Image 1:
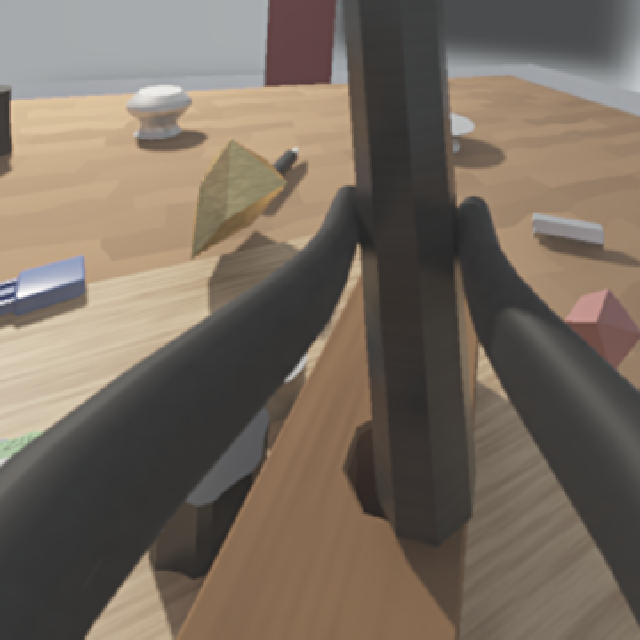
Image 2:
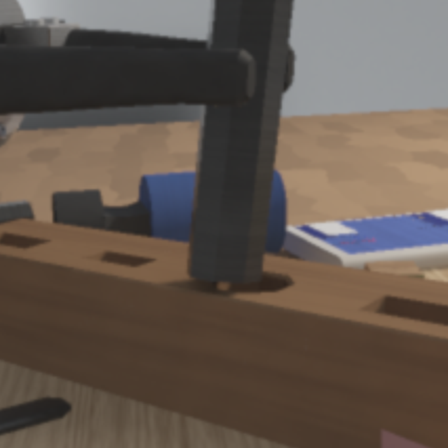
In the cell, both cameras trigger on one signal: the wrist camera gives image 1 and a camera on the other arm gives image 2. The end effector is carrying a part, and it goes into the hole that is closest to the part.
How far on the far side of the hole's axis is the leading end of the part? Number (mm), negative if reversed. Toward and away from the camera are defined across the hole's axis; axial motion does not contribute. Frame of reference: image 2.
-4

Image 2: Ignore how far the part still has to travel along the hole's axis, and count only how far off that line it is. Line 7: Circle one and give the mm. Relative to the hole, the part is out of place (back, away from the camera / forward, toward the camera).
Forward, toward the camera, 4 mm

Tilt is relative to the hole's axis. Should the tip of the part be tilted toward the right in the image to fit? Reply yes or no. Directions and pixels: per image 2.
yes

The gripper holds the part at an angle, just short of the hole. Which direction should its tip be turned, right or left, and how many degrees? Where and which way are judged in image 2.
Right, 5 degrees

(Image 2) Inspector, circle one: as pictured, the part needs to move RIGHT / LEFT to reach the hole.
Right

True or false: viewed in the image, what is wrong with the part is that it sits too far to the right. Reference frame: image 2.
False

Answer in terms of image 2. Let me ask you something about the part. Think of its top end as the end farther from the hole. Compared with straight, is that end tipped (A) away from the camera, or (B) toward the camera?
A

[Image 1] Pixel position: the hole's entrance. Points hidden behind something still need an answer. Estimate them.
(395, 461)

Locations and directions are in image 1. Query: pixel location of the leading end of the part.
(427, 483)

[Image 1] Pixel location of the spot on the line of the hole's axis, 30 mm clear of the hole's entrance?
(404, 326)

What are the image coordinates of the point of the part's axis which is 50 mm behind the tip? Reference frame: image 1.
(409, 235)

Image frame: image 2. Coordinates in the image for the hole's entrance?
(252, 281)

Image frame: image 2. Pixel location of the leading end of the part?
(223, 276)

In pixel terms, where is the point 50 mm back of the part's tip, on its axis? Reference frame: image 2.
(243, 75)

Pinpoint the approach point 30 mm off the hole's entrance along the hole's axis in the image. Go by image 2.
(256, 167)

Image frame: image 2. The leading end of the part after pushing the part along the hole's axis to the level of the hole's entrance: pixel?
(223, 285)

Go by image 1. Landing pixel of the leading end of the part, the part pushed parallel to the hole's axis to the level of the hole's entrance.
(426, 496)

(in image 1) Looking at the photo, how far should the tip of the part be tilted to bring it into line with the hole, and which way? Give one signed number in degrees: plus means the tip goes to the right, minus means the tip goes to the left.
-8°
